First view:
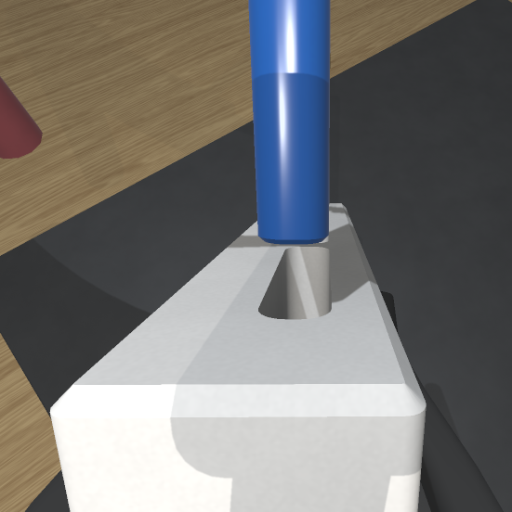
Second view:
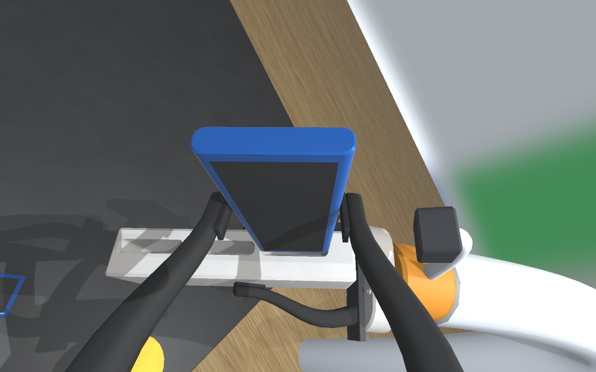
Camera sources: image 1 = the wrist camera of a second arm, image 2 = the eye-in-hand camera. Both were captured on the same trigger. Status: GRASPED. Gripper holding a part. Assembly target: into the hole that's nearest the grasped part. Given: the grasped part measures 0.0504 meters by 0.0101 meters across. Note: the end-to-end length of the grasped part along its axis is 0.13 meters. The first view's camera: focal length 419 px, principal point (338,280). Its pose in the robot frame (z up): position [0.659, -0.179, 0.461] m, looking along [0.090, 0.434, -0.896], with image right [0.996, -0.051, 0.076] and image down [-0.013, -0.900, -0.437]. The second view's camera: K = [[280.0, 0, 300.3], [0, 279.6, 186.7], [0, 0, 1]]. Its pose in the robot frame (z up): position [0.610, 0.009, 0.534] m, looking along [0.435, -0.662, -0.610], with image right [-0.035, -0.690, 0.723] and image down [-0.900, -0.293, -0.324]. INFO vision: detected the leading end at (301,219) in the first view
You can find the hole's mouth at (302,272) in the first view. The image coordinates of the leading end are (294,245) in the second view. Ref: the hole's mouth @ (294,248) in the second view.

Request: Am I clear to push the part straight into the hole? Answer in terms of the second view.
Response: Yes. It's lined up and straight, so slide it straight in.

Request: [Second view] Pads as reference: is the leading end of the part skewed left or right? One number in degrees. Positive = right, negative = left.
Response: 0
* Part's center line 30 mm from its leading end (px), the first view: (299,44)
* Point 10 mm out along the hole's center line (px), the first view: (302,222)
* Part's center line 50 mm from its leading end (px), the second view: (289,223)
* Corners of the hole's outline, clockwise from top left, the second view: (261,241), (328,242), (328,256), (259,255)
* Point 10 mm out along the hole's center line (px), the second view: (293,245)
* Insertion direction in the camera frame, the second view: [0.03, 0.43, 0.90]
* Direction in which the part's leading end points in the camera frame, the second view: [0.03, 0.43, 0.90]
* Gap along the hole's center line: 10.6 mm
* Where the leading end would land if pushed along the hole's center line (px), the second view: (294,248)
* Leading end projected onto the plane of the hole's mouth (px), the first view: (302,272)

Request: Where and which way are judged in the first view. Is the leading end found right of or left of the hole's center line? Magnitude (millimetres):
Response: 0.0 mm

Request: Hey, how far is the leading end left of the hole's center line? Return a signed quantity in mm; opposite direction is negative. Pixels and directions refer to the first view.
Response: 0.0
